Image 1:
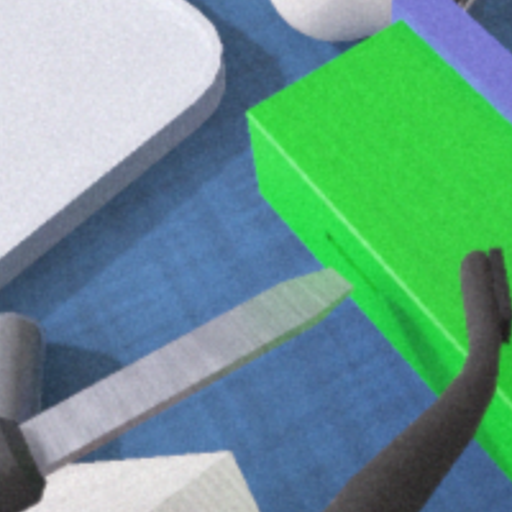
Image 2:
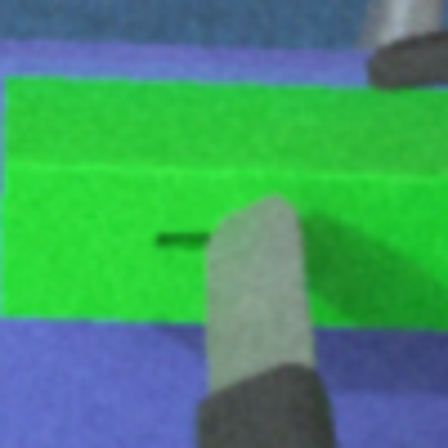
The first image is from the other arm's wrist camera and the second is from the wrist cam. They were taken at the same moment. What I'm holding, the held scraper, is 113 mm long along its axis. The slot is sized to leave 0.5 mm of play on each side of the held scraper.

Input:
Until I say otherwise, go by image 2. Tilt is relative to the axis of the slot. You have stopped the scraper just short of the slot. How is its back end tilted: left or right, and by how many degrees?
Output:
Left, 5°

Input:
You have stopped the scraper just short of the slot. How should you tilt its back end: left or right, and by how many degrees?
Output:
Right, 5°
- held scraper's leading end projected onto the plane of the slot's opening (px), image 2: x=246, y=190
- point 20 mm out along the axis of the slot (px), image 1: x=253, y=328
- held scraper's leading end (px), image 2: x=250, y=207
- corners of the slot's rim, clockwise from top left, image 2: x=156, y=232, x=253, y=235, x=250, y=251, x=154, y=248
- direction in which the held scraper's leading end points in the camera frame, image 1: [0.85, -0.47, 0.25]
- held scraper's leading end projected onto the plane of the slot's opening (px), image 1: x=370, y=259
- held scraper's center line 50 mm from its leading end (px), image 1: x=52, y=439
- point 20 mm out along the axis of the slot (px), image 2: x=217, y=308

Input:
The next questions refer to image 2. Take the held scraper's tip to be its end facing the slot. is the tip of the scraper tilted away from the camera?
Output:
yes

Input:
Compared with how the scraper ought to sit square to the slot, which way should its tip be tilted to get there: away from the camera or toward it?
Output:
Toward it

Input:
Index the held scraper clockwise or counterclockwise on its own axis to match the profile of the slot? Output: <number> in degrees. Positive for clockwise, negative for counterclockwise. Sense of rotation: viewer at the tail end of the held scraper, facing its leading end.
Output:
31

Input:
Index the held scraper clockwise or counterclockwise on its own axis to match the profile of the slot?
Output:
clockwise

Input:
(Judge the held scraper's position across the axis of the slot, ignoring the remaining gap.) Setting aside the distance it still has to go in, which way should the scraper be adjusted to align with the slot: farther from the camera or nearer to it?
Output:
Farther

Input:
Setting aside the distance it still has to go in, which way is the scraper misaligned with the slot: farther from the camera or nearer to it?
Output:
Nearer
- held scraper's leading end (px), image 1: x=342, y=278
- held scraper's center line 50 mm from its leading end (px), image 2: x=261, y=390
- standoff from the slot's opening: 5.5 mm
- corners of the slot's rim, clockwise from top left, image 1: x=326, y=230, x=377, y=288, x=377, y=296, x=326, y=238
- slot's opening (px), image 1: x=351, y=263
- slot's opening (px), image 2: x=203, y=242
